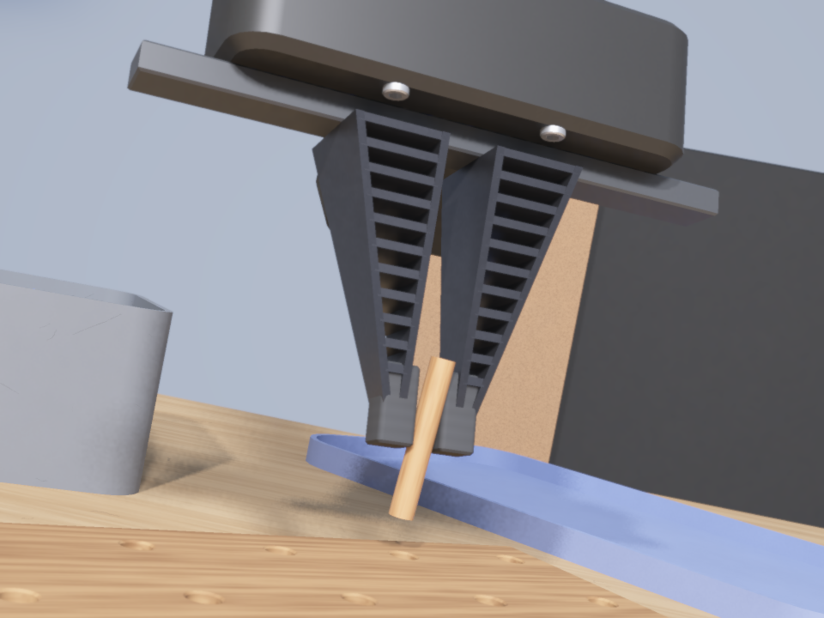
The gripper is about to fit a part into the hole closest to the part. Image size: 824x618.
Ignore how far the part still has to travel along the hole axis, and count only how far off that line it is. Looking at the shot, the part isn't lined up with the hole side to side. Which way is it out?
Left
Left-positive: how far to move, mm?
-2 mm
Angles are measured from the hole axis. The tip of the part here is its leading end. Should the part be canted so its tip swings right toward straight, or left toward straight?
Right
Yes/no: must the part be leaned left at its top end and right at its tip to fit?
yes
